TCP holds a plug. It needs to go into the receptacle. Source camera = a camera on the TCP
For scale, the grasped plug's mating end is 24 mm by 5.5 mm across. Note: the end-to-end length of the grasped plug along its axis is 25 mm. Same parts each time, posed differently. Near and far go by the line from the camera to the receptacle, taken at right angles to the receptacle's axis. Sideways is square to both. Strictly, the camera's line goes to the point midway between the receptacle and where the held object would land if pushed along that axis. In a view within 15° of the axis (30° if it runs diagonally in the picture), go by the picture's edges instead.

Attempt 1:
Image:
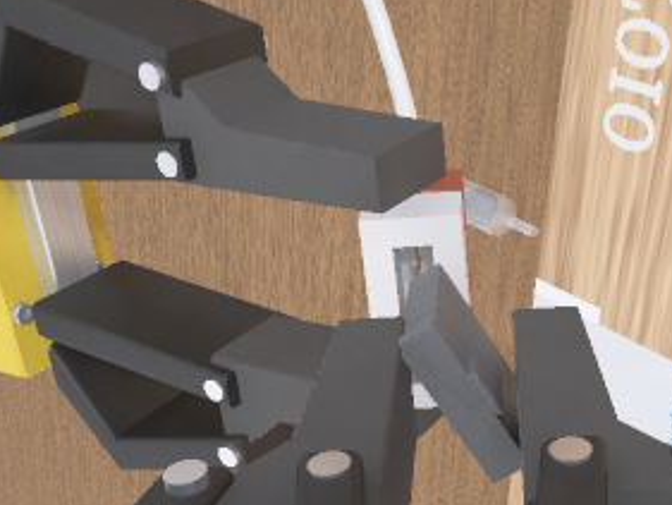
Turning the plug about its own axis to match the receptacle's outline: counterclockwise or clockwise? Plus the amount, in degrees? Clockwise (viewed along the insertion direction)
Clockwise, 28 degrees

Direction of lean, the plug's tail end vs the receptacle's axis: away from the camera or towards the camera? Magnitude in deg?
Towards, 2 degrees

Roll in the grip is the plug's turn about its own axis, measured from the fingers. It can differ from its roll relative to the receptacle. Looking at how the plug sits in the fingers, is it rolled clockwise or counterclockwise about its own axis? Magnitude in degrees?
Counterclockwise, 28 degrees

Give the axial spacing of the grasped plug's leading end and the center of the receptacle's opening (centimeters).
0.38 cm

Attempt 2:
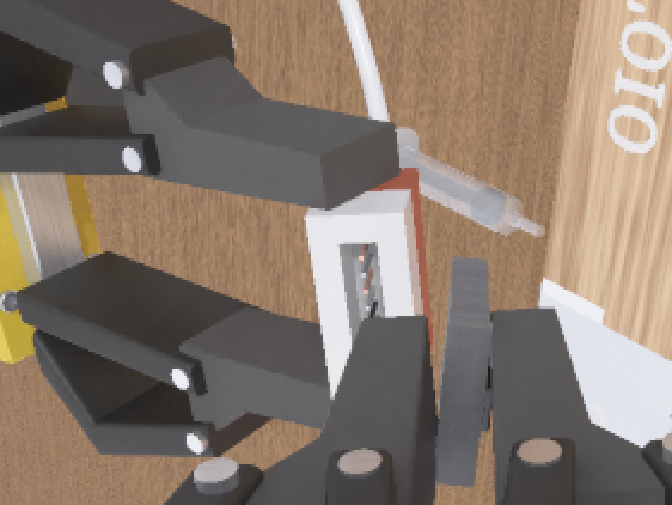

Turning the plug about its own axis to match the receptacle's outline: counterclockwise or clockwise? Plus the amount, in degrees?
Counterclockwise, 9 degrees

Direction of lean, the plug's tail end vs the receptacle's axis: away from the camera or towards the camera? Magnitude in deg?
Towards, 1 degree

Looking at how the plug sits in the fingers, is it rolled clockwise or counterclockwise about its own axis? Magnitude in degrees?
Clockwise, 9 degrees

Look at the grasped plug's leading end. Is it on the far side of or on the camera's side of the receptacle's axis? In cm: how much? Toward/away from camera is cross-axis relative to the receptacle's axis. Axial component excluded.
Camera's side, 0.53 cm

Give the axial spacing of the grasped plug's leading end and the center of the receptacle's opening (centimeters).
0.80 cm

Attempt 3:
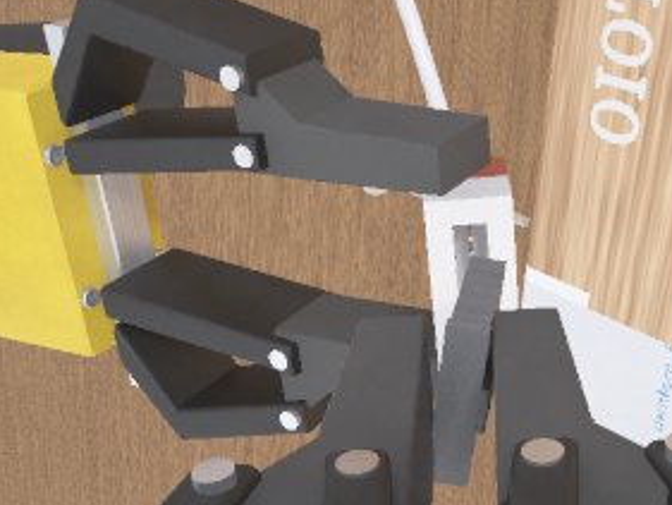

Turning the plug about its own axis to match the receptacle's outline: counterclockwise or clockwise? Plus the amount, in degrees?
Counterclockwise, 11 degrees

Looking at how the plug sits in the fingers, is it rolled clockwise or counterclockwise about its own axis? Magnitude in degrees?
Clockwise, 11 degrees

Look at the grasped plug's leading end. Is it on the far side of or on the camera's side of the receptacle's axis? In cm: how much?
Camera's side, 0.58 cm

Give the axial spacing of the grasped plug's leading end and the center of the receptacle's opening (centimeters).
2.74 cm

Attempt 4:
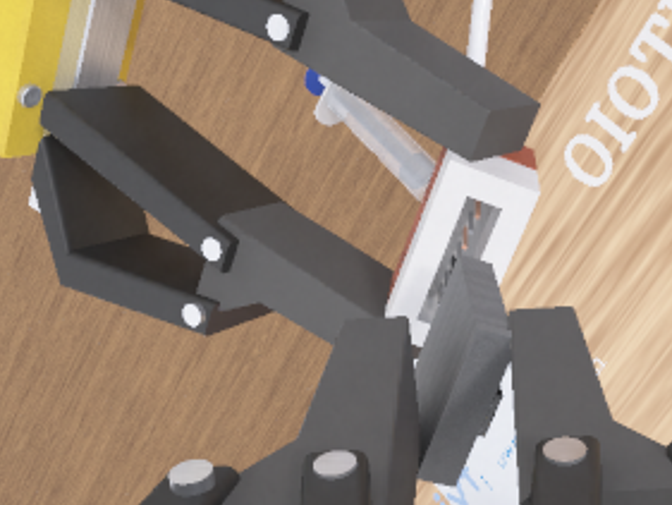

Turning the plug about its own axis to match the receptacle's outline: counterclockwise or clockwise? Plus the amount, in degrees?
Clockwise, 1 degree

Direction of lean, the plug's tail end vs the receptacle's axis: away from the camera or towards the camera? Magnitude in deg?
Away, 1 degree

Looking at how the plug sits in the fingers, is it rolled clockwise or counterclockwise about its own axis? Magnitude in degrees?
Clockwise, 24 degrees

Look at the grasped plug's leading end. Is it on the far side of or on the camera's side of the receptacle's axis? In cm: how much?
Far side, 0.30 cm

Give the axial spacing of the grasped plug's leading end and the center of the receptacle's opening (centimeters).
1.55 cm

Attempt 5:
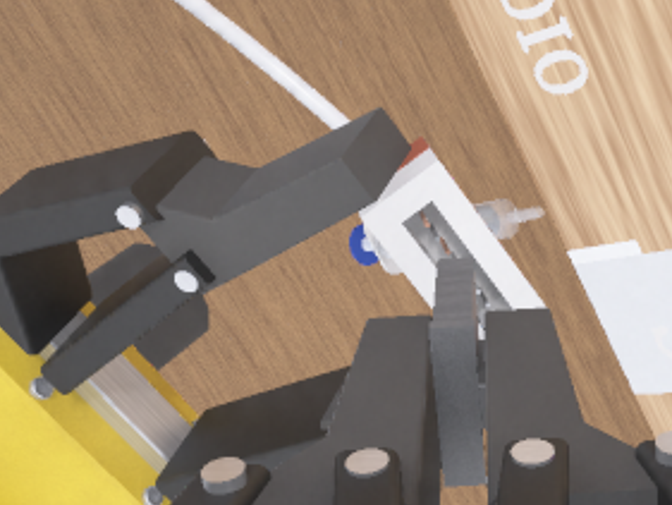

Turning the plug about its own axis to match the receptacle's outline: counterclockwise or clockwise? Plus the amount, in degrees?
Counterclockwise, 31 degrees

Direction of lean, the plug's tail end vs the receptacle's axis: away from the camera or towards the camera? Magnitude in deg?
Away, 2 degrees

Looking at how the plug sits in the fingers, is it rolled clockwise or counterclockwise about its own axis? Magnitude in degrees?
0 degrees

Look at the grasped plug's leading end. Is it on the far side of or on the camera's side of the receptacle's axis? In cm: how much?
Far side, 0.43 cm

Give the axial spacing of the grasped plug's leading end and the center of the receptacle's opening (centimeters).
1.34 cm

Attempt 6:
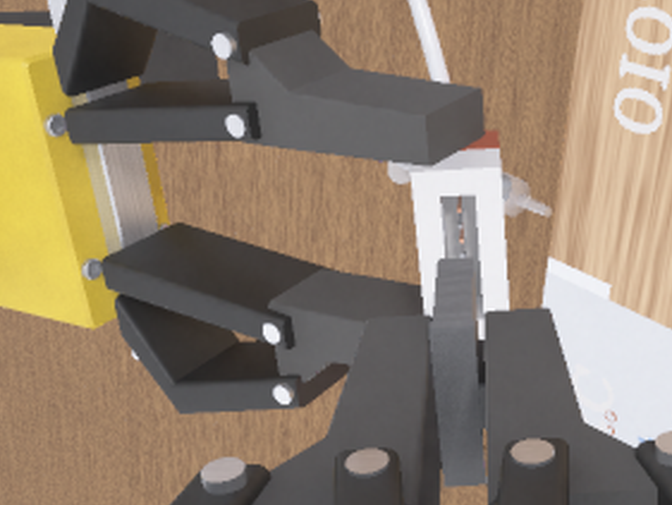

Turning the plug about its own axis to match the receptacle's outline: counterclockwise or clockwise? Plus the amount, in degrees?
0 degrees

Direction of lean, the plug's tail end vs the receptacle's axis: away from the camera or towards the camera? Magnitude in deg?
0 degrees

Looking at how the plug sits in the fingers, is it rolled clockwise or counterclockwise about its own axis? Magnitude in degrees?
0 degrees

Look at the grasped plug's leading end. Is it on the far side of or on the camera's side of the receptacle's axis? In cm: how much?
0.00 cm

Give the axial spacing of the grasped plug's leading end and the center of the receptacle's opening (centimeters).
2.69 cm

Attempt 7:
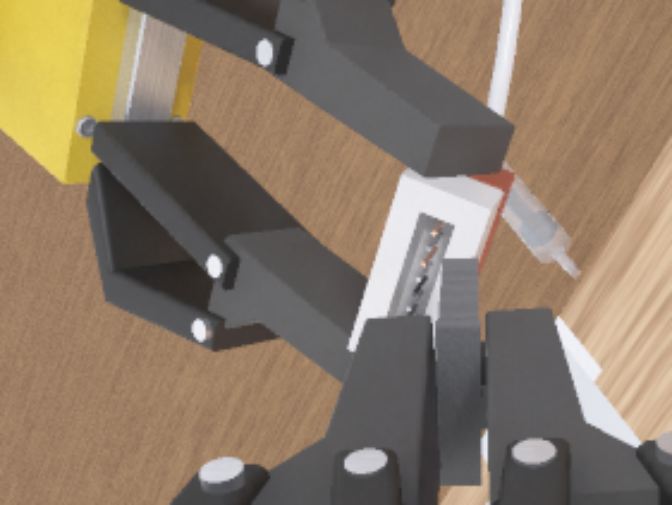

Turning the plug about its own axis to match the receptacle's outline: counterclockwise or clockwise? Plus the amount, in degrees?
Clockwise, 19 degrees

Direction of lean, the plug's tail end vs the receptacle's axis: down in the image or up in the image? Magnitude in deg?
Down, 3 degrees

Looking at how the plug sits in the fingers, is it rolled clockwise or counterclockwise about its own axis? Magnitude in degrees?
Clockwise, 3 degrees

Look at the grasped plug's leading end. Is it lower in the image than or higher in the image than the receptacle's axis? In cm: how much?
Lower, 0.22 cm

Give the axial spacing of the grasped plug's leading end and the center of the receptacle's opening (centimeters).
1.19 cm

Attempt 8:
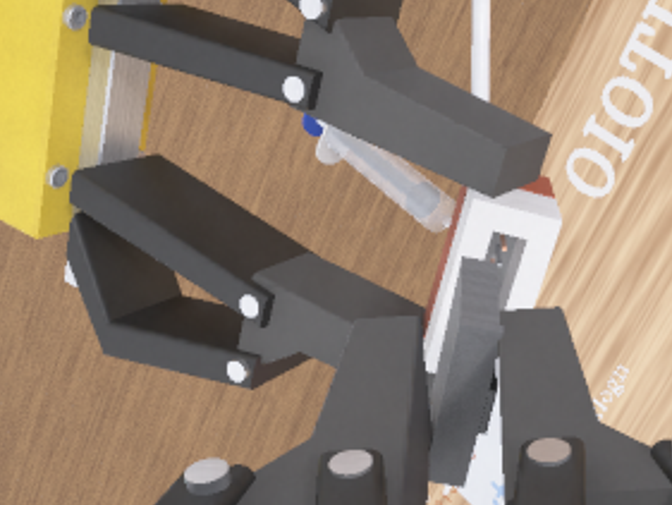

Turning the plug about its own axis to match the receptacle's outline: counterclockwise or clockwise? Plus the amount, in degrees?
Clockwise, 3 degrees

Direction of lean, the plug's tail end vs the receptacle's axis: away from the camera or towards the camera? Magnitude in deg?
0 degrees

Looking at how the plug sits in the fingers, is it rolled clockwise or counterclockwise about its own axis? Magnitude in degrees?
Clockwise, 16 degrees

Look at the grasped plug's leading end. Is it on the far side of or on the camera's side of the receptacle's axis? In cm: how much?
Camera's side, 0.43 cm

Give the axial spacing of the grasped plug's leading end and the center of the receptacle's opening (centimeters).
1.86 cm
